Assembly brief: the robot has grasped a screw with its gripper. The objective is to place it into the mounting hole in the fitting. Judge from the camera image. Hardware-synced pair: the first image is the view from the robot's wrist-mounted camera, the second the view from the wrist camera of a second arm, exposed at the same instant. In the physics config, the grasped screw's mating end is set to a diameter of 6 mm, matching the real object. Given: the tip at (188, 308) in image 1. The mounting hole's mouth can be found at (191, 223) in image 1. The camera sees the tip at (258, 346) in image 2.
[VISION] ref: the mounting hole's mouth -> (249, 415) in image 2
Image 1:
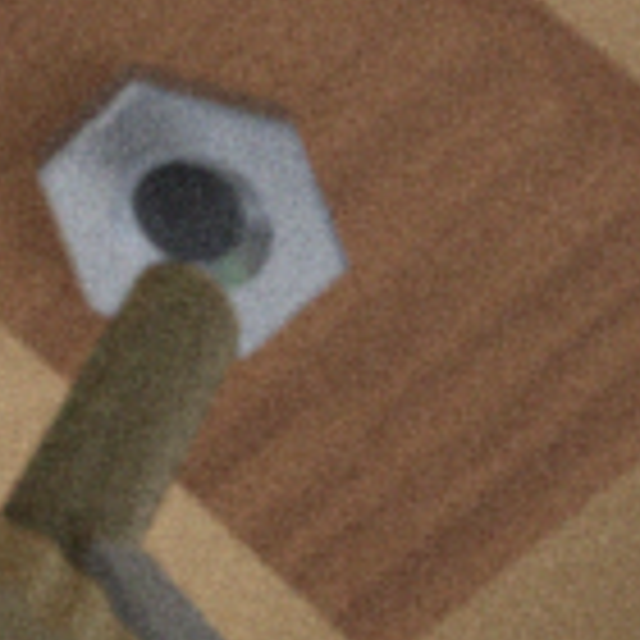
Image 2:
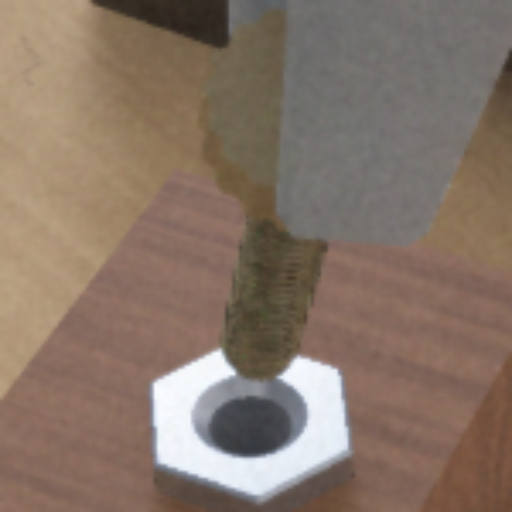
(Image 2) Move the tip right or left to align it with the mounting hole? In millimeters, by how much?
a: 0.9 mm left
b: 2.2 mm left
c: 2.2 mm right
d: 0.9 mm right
a

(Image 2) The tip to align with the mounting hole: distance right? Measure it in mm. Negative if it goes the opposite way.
-0.9

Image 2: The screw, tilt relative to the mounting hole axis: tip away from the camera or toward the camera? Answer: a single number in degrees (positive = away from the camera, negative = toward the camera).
20

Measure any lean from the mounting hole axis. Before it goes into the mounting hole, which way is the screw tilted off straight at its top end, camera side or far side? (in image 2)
Camera side

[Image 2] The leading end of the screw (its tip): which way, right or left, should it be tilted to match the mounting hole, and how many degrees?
Right, 7°

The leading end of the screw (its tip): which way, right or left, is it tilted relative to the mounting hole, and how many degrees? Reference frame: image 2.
Left, 7°

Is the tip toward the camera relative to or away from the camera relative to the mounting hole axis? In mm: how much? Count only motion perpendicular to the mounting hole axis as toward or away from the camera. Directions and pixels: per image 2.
Toward, 1.0 mm
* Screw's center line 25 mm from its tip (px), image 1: (48, 569)
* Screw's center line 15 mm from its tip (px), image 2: (281, 255)
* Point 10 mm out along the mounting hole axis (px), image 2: (245, 322)
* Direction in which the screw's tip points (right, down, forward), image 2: [-0.15, 0.39, 0.91]
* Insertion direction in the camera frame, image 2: [0.00, 0.68, 0.73]
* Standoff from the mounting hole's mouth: 8.4 mm
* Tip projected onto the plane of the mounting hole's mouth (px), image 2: (261, 424)
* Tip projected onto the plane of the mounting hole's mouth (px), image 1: (170, 230)
